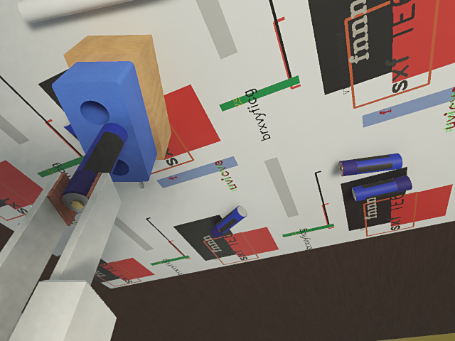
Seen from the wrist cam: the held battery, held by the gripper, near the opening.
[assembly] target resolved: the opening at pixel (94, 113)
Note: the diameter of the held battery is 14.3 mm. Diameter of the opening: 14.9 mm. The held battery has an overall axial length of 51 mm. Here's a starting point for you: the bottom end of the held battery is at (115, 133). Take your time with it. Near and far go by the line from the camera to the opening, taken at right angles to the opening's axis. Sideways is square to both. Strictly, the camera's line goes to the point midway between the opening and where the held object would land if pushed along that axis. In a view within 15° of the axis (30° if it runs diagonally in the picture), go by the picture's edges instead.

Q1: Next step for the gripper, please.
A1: Shift the held battery 13.6 mm left and 2.8 mm toward the camera. Then guide it straight in.
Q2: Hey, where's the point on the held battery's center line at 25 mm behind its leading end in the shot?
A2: (99, 163)
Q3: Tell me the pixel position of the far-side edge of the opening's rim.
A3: (89, 122)
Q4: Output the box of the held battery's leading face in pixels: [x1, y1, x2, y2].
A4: [101, 122, 128, 143]
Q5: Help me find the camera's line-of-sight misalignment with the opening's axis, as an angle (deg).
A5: 39.7
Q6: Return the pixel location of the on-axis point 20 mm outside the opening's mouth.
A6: (79, 135)
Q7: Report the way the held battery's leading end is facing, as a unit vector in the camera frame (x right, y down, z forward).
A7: [0.00, -0.69, 0.73]
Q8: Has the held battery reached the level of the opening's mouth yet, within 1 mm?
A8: no
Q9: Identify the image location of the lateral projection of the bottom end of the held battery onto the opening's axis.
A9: (92, 116)
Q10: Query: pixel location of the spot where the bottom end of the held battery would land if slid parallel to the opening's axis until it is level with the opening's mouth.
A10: (116, 130)
